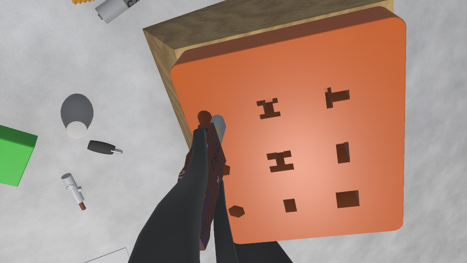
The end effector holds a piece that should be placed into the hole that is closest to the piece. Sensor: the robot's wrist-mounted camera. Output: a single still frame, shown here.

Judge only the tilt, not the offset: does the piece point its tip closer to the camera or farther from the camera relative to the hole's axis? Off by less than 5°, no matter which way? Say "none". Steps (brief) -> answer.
If it were straight, the piece would be seen about 31° from end-on
It's seen about 33° from end-on
Its rear end leans 33 - 31 = 2° farther from the camera, so its tip points closer to the camera
Answer: none

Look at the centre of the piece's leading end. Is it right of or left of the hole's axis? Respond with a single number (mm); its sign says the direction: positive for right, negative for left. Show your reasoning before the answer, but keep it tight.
Tip at [218, 122], hole at [205, 119]
Gap along the axis ≈ 8.3 mm
Pushed straight in, it lands at [220, 115]
Its miss has a component of 13.2 px right
Scale that way ≈ 1.81 px/mm
Offset = 13.2 / 1.81 = 7.3 mm
Answer: 7.3

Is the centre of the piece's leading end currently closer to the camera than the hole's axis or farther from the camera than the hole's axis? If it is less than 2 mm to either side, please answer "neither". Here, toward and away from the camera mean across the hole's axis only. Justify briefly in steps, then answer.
Tip at [218, 122], hole at [205, 119]
Gap along the axis ≈ 8.3 mm
Pushed straight in, it lands at [220, 115]
Its miss has a component of 9.2 px closer to the camera
Scale that way ≈ 1.55 px/mm
Offset = 9.2 / 1.55 = 5.9 mm
Answer: Closer

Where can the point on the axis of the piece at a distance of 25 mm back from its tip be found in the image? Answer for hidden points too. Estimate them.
[210, 150]

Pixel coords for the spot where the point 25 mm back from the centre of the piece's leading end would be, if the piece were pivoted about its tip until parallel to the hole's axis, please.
[211, 149]

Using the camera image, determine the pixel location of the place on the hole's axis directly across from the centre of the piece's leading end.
[202, 127]

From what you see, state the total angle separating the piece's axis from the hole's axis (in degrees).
1°
